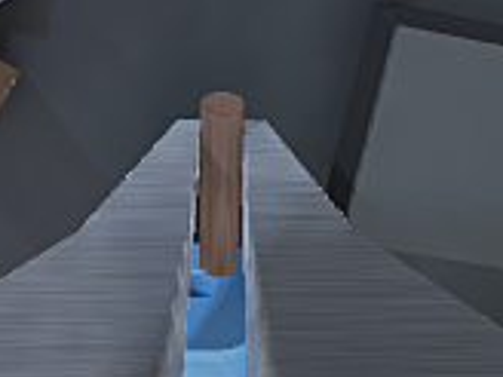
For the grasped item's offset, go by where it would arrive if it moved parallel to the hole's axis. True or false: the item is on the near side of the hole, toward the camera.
True

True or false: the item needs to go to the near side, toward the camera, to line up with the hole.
False

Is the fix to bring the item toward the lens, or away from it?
Away from the lens, 2.0 mm.

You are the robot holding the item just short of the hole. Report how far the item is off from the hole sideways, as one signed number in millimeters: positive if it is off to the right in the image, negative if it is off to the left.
+3.5 mm

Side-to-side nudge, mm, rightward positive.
-3.5 mm

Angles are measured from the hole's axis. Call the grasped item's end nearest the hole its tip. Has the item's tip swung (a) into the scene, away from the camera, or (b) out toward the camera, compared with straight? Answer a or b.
a

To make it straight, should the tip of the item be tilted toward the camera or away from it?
The tip should be tilted 11° toward the camera.

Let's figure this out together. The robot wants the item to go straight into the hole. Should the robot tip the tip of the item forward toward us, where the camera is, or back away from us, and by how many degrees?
Forward toward us, 11 degrees.
